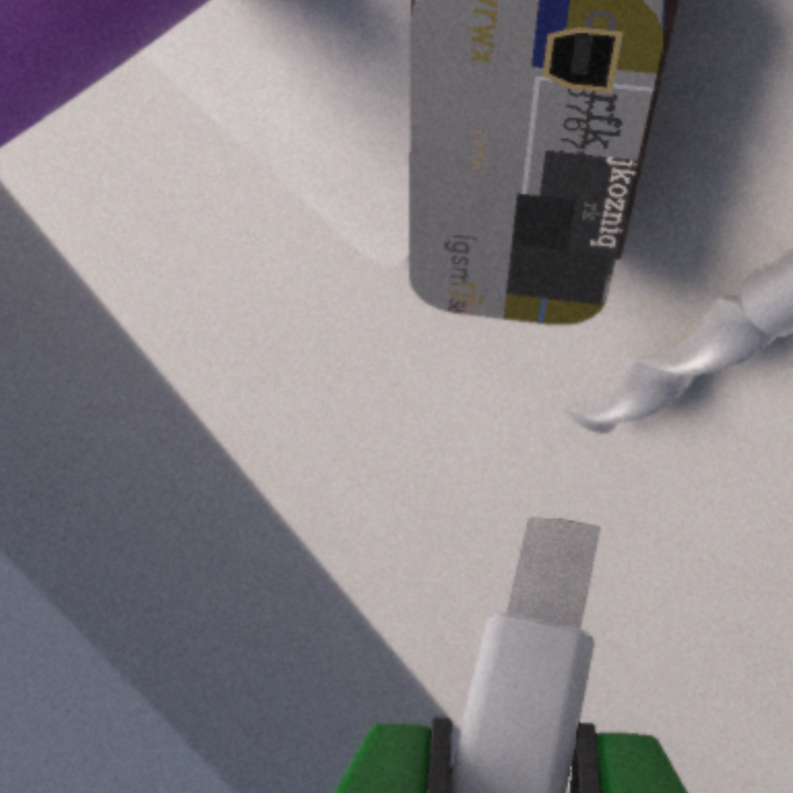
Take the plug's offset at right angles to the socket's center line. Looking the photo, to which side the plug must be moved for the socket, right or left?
Left
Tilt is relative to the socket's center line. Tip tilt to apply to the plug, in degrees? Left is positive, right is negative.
+5.9°
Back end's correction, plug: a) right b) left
a
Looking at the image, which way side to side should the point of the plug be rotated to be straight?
Left
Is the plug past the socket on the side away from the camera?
Yes
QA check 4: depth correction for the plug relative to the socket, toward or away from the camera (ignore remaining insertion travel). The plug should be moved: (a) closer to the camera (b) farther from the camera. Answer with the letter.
a
